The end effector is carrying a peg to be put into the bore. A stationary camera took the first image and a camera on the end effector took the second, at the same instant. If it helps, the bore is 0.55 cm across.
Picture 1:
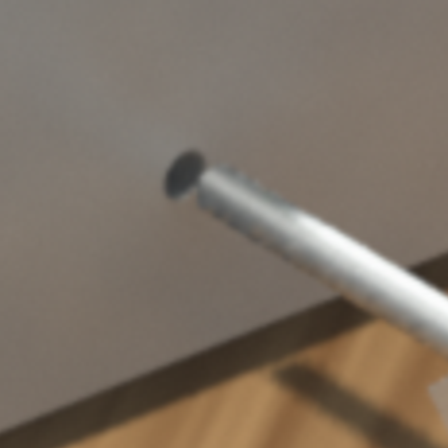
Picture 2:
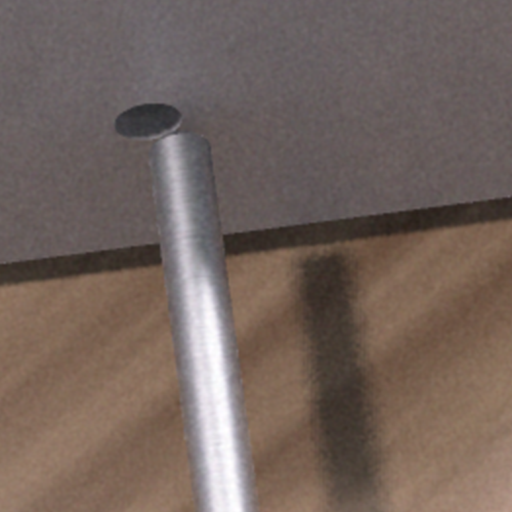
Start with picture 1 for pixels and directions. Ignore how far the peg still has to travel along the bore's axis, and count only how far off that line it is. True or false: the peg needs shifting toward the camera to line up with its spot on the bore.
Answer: True

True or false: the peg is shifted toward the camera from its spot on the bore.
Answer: False
